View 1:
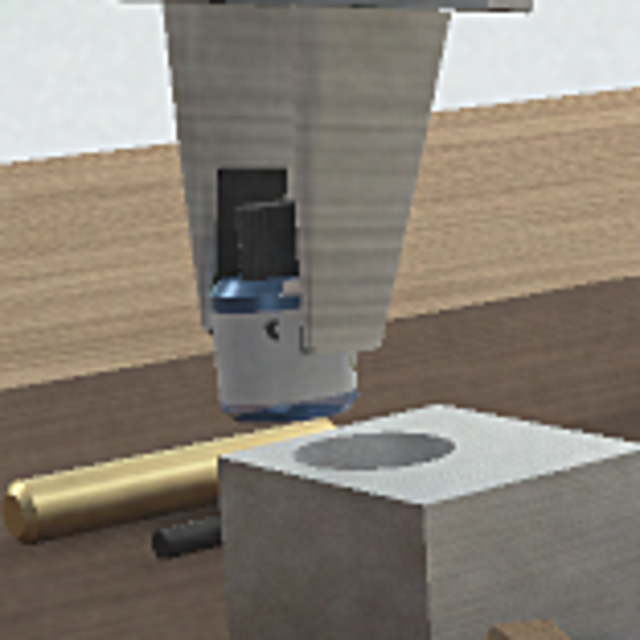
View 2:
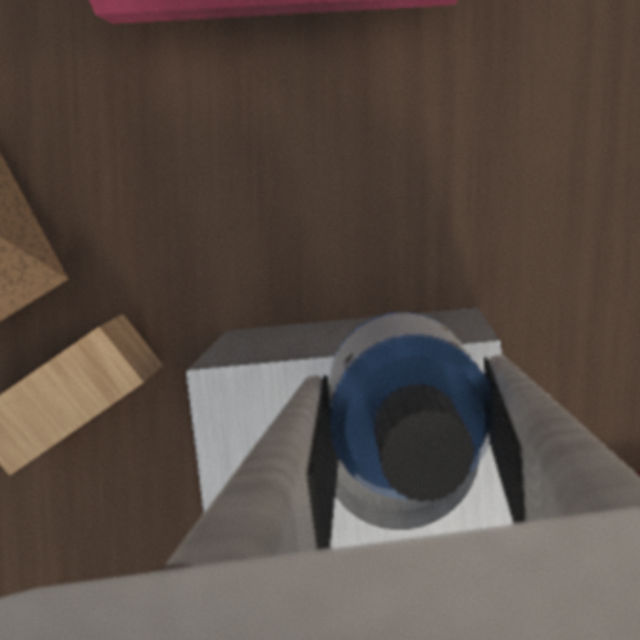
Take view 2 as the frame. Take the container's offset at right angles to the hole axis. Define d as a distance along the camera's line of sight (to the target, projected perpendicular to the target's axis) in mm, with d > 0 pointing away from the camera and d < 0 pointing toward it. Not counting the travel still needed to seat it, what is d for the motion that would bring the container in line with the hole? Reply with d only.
17.1
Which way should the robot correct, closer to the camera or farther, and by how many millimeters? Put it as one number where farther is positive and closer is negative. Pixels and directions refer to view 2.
+17.1 mm
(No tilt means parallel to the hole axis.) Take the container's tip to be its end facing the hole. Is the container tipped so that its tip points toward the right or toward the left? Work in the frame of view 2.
Its tip points toward the left.
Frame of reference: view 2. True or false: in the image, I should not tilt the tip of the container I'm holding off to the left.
True
